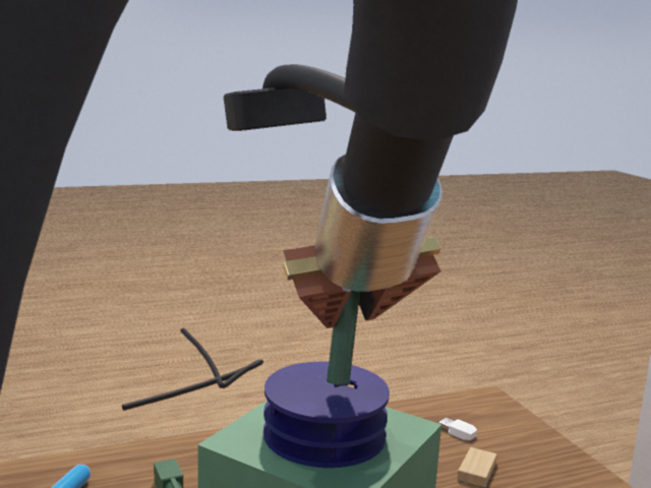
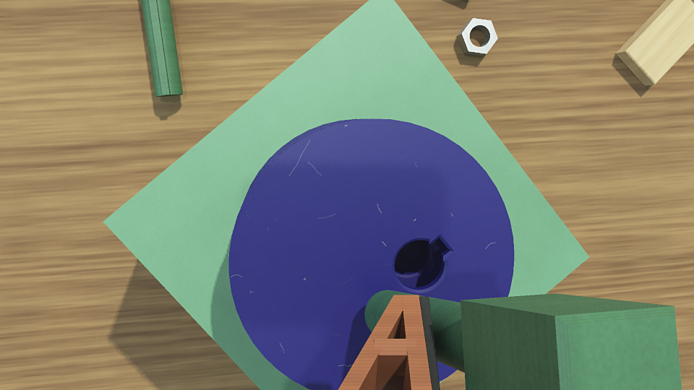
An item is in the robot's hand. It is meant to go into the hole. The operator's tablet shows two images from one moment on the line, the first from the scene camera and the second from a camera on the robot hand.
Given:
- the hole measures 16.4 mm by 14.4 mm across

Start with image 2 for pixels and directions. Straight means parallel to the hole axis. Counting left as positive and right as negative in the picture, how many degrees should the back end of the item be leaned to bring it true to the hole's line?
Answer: 8.7°
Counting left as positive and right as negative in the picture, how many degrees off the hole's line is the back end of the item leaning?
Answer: -8.7°
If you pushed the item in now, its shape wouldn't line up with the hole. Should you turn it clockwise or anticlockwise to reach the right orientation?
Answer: Turn it anticlockwise.
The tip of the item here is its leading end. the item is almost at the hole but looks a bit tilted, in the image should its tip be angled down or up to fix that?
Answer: its tip should be angled up.
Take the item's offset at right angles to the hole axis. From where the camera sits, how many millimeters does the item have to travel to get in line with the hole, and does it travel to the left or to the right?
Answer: 10.9 mm, to the right
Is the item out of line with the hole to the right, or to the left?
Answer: left
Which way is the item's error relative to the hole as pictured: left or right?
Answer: Left
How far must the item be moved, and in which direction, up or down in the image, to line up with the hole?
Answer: 10.7 mm up
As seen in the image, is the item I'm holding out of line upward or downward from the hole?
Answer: downward
